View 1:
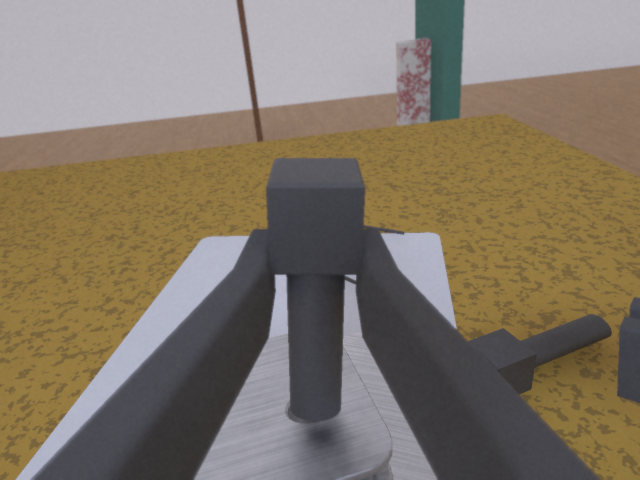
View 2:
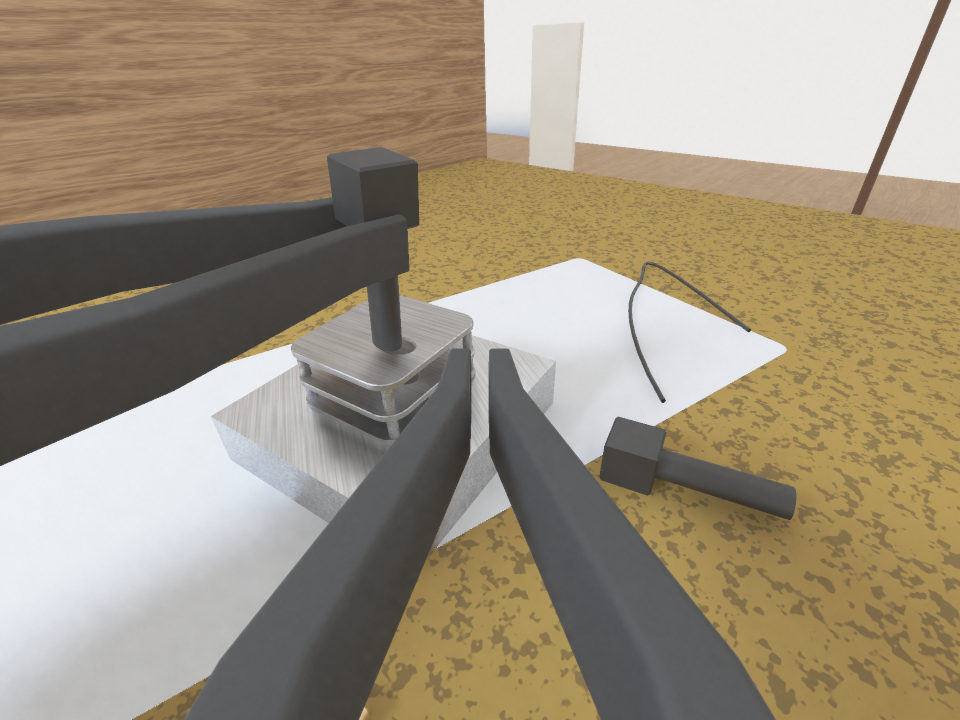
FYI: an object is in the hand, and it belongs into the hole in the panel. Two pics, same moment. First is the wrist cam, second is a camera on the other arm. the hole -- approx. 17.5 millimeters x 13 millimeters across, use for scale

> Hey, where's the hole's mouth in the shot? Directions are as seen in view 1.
(313, 405)
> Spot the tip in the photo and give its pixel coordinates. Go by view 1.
(315, 407)
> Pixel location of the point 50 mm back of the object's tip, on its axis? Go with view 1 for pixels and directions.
(315, 269)
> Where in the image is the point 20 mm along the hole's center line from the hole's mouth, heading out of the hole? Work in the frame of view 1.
(307, 358)
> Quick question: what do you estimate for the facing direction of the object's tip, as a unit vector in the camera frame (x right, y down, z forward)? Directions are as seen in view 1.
[0.00, 0.90, 0.43]
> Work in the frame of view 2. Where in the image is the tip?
(387, 341)
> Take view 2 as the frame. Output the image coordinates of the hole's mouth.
(397, 345)
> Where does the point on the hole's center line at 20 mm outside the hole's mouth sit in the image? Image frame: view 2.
(391, 306)
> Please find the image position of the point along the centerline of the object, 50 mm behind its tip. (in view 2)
(378, 234)
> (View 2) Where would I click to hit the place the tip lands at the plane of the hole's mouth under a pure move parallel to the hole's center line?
(388, 350)
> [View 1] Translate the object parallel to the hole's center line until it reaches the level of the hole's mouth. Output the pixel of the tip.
(317, 417)
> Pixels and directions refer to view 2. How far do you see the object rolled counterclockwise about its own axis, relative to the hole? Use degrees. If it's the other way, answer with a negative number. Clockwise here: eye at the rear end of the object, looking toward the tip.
-16
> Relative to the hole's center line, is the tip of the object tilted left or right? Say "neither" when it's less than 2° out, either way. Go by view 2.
Left
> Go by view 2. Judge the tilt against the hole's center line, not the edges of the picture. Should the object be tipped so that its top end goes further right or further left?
left
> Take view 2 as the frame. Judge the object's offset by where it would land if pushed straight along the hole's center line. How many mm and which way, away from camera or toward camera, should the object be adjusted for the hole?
3.7 mm away from the camera.
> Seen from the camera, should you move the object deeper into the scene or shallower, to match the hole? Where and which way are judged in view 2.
Deeper
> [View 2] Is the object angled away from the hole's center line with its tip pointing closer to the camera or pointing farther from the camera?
Farther
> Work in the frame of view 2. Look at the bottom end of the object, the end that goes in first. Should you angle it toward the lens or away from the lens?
toward
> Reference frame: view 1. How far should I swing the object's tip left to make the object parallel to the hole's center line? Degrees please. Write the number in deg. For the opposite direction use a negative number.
-5
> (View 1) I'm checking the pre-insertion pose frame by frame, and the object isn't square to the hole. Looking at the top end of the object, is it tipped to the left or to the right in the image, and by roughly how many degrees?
To the right, about 5°
